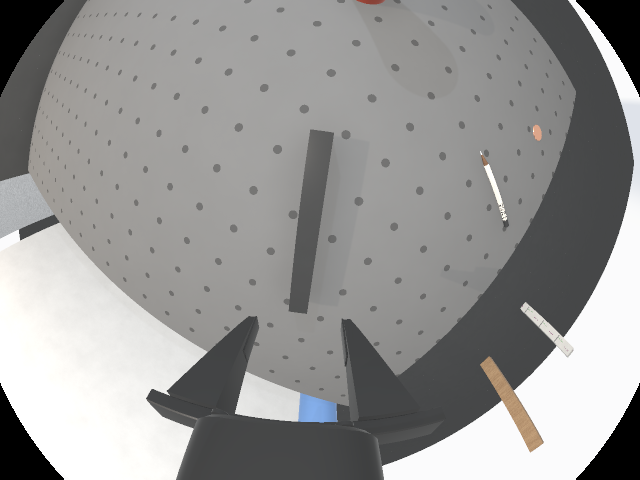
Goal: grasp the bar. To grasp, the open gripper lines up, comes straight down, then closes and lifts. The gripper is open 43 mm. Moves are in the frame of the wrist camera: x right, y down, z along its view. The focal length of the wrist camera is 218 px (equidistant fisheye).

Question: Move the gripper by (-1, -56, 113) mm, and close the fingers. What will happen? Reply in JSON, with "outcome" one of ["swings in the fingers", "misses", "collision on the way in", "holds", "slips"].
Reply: {"outcome": "holds"}

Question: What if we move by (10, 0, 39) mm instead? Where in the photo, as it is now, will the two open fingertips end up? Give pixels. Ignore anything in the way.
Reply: (287, 302) and (350, 302)

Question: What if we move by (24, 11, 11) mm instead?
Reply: (306, 334) and (379, 332)
